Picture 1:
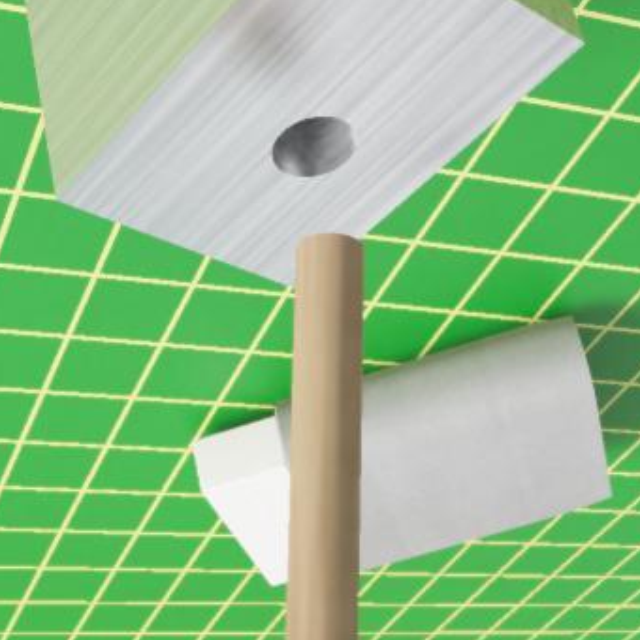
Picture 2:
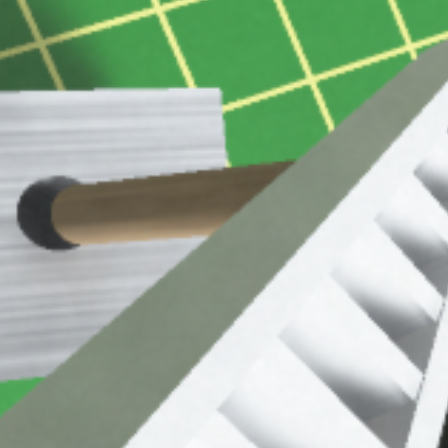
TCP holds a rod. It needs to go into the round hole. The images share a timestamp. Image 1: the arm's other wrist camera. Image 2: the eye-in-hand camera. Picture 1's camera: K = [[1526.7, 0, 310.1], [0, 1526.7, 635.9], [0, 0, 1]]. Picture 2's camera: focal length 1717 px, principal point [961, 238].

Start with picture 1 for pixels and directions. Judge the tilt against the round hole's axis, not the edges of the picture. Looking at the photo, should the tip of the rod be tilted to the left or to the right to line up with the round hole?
To the left.

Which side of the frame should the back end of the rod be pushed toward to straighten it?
Right

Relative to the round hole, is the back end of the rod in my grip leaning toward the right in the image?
No

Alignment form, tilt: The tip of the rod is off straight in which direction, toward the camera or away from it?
The tip is off straight by 8.7° toward the camera.

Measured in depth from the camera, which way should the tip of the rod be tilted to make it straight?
Away from the camera
